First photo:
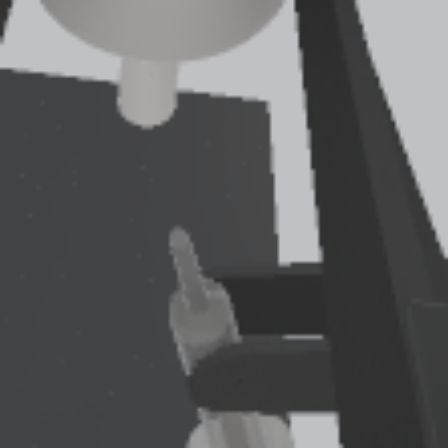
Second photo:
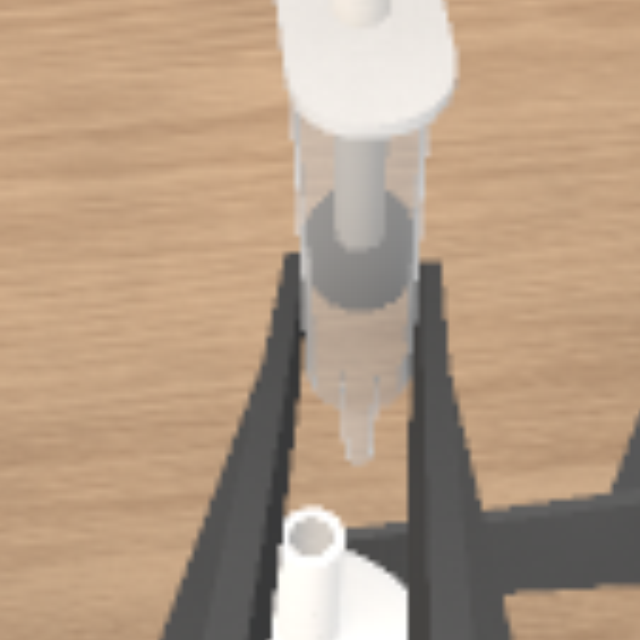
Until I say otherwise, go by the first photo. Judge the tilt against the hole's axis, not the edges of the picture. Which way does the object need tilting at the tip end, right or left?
Right

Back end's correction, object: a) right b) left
b

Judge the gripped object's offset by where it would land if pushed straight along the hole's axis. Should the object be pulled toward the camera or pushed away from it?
pushed

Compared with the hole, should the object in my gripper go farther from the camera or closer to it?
It should go farther from the camera.

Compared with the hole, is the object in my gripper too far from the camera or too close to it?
It's too close to the camera.

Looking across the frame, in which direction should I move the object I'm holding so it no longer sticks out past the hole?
To the left.

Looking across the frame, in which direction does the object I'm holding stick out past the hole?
To the right.

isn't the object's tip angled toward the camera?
yes

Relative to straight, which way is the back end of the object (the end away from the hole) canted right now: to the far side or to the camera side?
Far side
